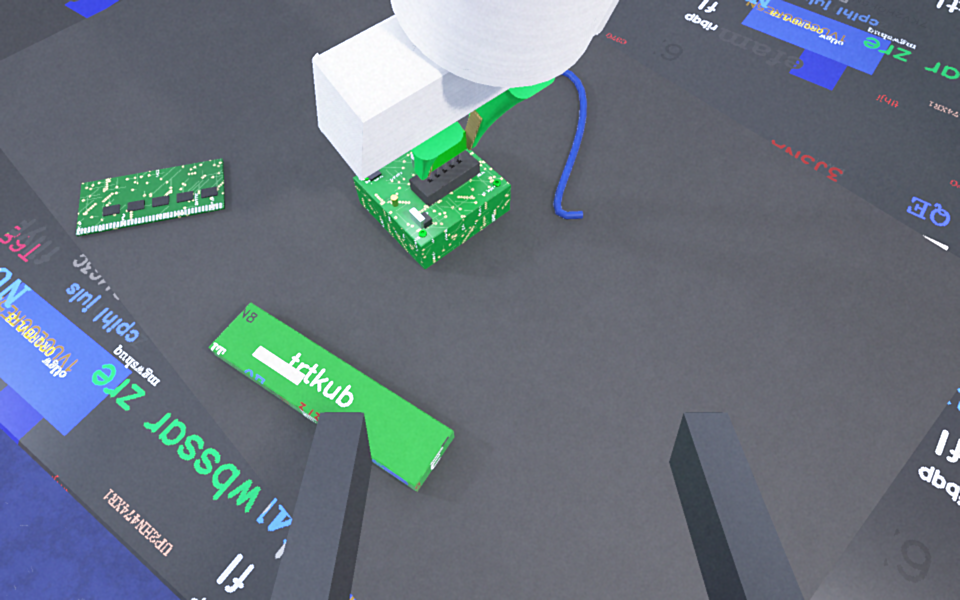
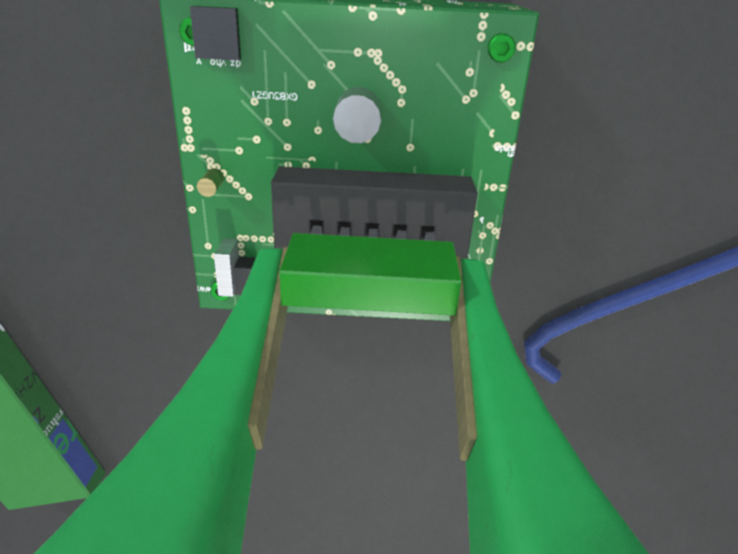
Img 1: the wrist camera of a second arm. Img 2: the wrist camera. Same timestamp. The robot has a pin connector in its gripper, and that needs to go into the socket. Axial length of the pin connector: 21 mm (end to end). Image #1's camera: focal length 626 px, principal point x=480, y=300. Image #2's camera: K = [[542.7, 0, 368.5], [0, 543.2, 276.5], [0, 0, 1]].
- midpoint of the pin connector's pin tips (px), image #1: x=444, y=168
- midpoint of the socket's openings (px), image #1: x=444, y=170
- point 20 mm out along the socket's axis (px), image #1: x=442, y=144
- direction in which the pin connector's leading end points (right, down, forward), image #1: [0.02, 0.49, 0.87]
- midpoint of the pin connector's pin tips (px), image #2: x=373, y=232
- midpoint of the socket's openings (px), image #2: x=372, y=229
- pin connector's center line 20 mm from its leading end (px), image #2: x=369, y=290
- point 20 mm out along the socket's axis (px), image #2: x=368, y=286
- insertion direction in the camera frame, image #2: [0.03, -0.50, 0.87]
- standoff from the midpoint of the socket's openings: 1.2 mm
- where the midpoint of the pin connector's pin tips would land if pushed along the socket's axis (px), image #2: x=373, y=229
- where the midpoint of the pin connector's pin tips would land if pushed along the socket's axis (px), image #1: x=445, y=170
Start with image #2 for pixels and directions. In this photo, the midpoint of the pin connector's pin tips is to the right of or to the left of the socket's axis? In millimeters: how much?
right, 0.3 mm
